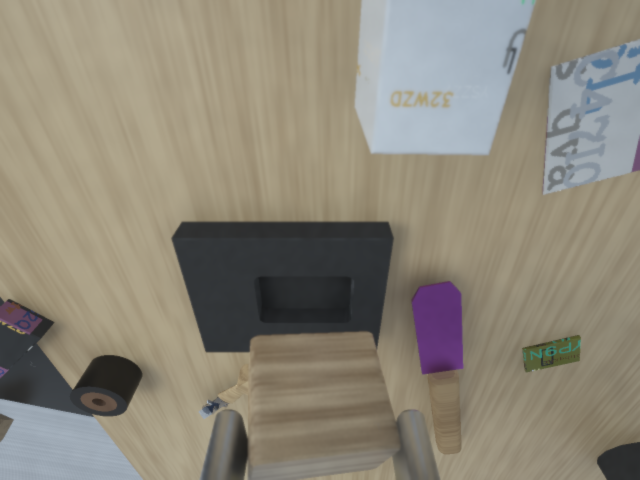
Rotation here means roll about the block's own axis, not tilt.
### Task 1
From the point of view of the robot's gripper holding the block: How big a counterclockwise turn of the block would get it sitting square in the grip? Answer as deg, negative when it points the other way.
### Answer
11
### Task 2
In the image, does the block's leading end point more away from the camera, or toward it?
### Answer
away
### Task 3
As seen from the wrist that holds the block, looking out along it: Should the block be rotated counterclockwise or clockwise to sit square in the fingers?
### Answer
counterclockwise
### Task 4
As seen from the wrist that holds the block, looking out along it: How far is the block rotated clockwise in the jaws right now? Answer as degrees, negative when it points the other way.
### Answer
11
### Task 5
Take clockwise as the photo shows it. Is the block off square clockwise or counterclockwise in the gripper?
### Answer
clockwise
